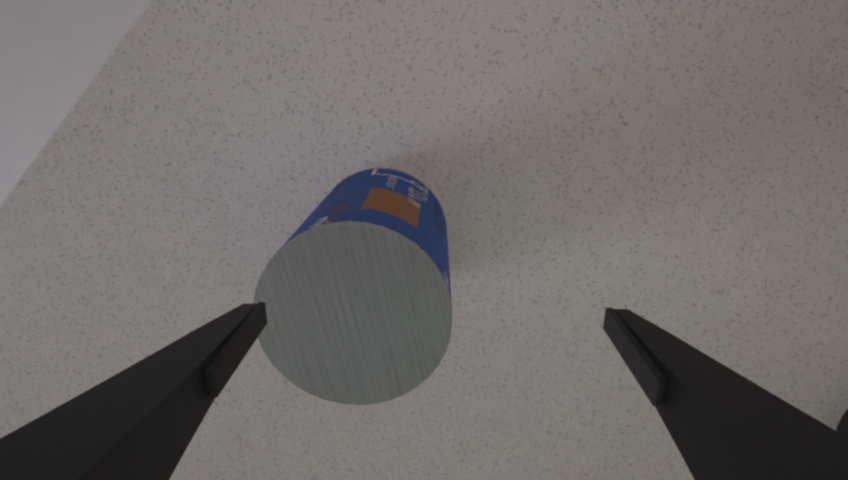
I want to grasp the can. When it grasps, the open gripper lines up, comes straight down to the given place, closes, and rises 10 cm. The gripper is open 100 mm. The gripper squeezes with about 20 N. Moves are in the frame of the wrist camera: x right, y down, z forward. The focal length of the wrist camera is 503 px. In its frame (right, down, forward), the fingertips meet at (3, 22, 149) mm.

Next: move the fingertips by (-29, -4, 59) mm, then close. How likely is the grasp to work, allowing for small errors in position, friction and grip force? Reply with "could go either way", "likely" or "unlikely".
likely

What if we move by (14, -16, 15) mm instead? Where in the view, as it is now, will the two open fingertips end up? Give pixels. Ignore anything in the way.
(323, 255) and (630, 259)

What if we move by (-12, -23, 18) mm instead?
(248, 236) and (547, 239)
